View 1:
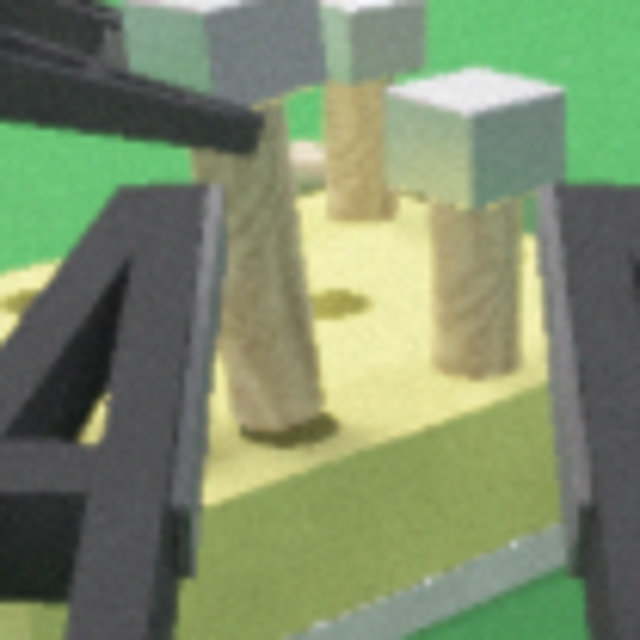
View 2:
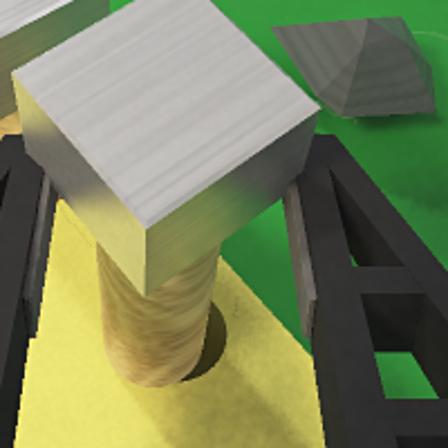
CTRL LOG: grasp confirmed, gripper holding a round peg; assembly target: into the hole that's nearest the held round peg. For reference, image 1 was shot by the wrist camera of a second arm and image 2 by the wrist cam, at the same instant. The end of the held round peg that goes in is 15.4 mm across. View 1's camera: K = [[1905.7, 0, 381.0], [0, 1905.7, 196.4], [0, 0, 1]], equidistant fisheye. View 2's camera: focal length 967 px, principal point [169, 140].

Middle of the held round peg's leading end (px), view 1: [278, 414]
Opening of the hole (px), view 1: [289, 427]
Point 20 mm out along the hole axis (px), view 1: [284, 306]
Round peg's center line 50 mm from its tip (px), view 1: [234, 111]
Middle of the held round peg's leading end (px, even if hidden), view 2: [153, 341]
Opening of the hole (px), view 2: [175, 333]
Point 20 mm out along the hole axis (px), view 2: [176, 270]
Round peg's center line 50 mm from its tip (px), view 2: [160, 185]
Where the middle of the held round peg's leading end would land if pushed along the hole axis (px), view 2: [153, 343]
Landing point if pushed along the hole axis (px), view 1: [279, 418]

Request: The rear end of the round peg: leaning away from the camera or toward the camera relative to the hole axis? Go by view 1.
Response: Toward

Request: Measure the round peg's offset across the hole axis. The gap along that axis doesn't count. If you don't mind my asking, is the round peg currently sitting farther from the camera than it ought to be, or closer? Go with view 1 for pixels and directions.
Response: farther

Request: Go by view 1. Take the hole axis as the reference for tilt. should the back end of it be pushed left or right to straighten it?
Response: right

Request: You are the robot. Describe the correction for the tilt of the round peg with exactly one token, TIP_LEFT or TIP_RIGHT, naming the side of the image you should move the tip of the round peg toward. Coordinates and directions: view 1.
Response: TIP_LEFT

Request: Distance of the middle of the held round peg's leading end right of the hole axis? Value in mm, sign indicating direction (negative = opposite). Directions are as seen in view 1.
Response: -1.6

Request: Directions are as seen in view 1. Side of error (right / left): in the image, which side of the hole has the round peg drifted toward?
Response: Left

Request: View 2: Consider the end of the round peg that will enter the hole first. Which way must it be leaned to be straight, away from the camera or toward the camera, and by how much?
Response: Toward the camera, 5°

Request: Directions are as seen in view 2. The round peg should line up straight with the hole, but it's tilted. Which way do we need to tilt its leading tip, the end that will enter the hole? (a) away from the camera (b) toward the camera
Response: b
